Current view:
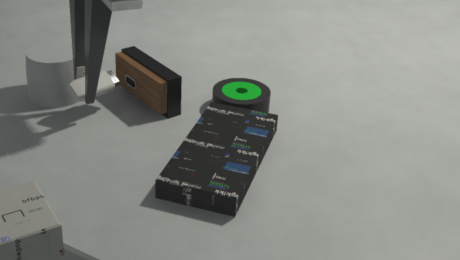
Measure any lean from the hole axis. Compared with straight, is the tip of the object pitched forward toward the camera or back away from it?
The tip is pitched back away from the camera.

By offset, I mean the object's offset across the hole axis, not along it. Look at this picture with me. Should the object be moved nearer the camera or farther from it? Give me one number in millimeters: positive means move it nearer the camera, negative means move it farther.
-3 mm

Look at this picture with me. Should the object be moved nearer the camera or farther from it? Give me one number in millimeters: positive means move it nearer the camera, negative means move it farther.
-3 mm

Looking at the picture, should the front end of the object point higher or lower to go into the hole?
lower

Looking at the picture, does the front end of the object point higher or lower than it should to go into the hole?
higher

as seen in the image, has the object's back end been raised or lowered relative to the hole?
it's been lowered.

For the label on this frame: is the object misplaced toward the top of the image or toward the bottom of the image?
Top

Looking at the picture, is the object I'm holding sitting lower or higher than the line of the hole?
higher

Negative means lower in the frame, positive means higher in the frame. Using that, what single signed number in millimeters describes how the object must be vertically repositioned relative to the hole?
-7 mm

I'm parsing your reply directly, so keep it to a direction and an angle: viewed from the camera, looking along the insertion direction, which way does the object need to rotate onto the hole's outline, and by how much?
counterclockwise 33°

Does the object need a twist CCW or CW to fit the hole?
It needs a 33° twist CCW.

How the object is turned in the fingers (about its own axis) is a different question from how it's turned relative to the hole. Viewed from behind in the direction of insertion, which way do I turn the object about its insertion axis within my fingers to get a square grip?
Anticlockwise

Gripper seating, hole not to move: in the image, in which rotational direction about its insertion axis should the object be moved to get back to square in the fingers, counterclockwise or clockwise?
Counterclockwise
